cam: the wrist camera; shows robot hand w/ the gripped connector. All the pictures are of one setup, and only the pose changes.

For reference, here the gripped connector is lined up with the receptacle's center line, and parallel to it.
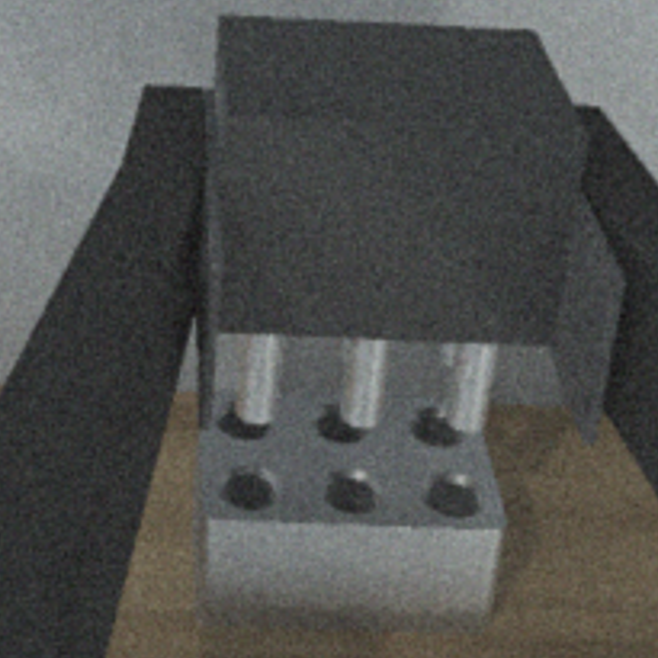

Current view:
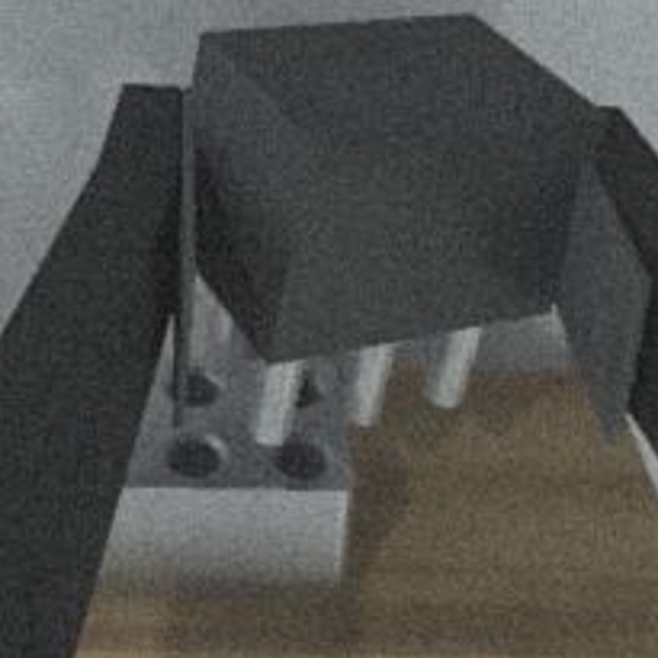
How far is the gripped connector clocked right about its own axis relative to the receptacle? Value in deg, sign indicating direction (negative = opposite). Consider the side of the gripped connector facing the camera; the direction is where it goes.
25
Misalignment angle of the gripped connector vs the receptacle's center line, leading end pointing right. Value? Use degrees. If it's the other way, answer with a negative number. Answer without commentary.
-7
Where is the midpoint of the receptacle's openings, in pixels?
(194, 419)
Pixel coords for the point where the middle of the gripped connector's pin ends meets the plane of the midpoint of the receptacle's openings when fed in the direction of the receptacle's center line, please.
(330, 399)

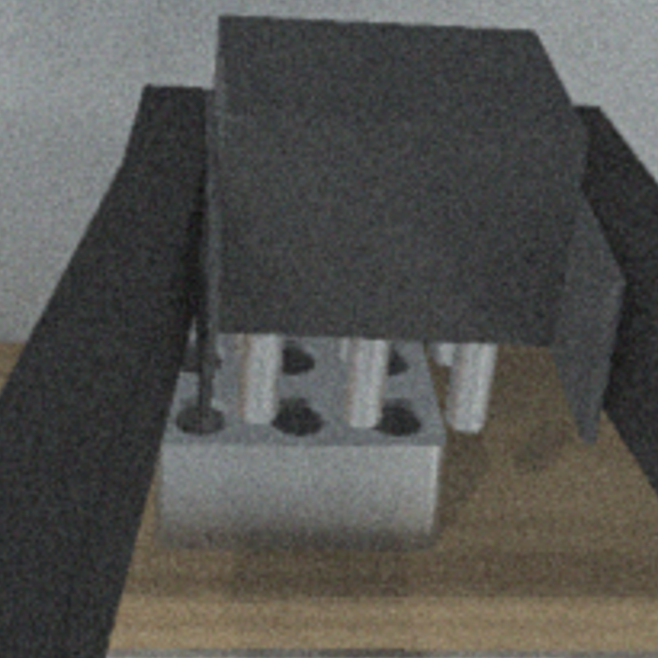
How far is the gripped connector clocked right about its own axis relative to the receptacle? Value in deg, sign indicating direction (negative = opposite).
0
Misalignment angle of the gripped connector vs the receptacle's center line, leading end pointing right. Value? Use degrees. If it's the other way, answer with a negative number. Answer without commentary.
-2
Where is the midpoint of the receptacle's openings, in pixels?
(294, 385)
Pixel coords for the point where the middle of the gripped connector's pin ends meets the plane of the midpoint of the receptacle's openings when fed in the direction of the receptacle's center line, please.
(351, 440)

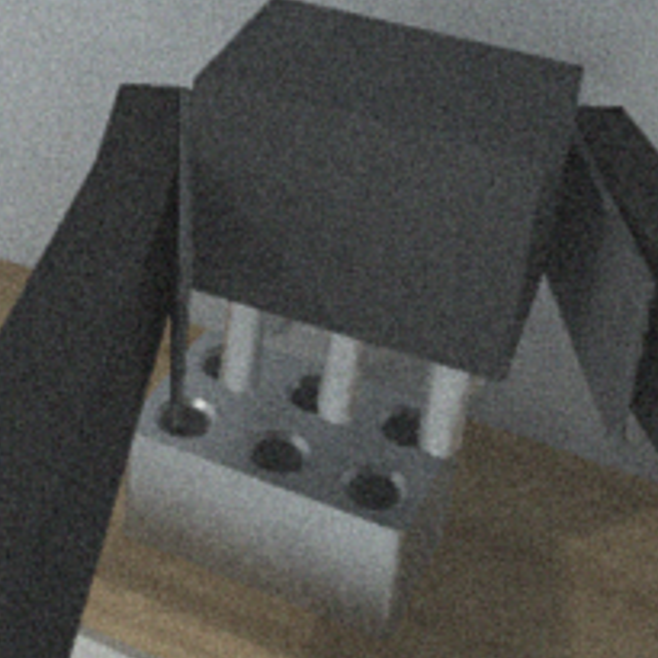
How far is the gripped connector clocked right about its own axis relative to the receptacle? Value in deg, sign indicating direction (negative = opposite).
4
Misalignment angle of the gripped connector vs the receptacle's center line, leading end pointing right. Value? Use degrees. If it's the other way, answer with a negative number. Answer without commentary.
-1
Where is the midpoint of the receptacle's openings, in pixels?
(297, 421)
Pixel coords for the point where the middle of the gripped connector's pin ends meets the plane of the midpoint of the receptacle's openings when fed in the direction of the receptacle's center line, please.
(347, 426)

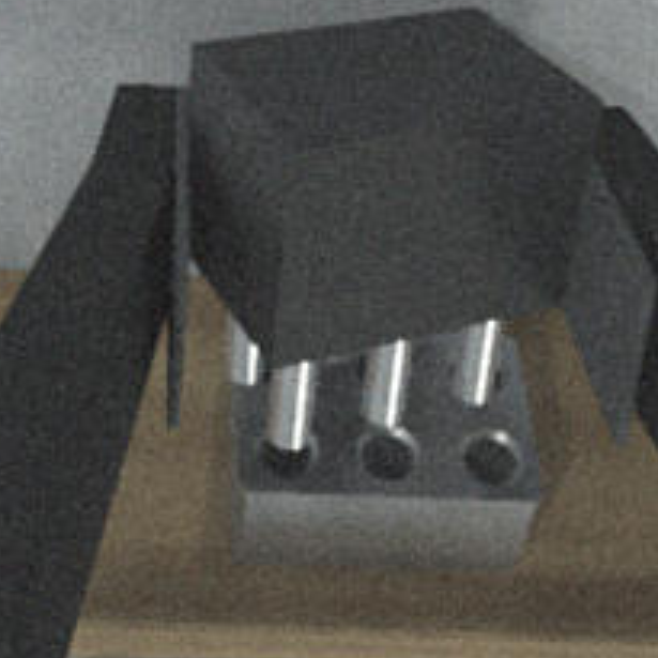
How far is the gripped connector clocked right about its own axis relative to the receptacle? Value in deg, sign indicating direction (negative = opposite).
22
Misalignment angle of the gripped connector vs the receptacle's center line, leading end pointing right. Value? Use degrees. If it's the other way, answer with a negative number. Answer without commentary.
4
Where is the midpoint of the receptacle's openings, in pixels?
(384, 409)
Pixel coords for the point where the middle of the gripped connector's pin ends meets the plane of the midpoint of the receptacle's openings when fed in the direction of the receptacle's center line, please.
(352, 404)

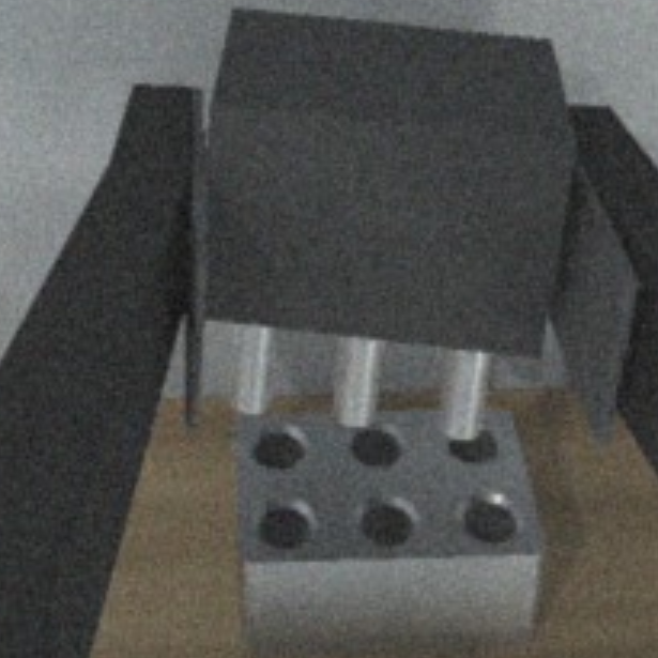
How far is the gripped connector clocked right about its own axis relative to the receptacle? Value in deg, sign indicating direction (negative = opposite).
-7
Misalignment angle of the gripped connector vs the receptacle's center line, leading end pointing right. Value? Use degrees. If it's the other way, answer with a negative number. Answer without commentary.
-4
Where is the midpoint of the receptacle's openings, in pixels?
(381, 481)
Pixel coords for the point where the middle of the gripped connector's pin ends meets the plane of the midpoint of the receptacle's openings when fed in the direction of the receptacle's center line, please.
(352, 461)

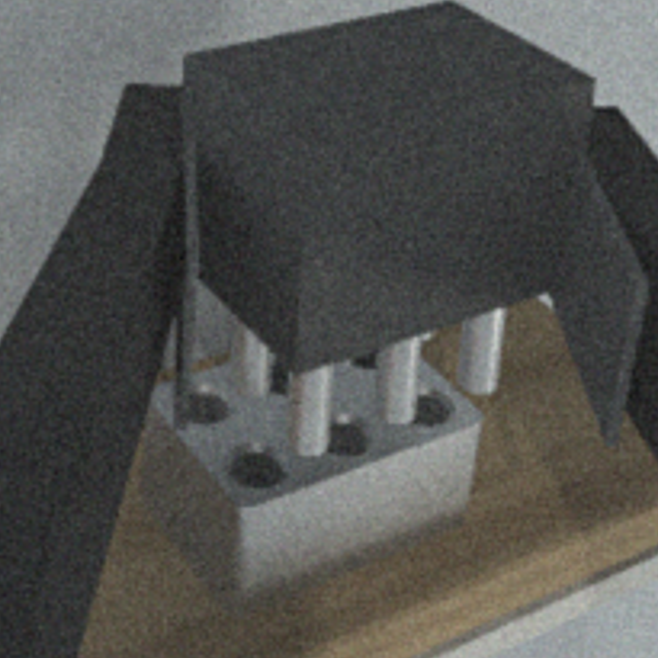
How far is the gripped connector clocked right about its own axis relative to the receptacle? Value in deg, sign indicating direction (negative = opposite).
-1
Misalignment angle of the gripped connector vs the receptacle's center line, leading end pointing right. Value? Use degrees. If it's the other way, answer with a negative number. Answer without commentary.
2
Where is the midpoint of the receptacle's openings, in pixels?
(314, 404)
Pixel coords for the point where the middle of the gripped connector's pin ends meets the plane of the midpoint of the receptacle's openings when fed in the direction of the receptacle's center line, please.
(359, 424)
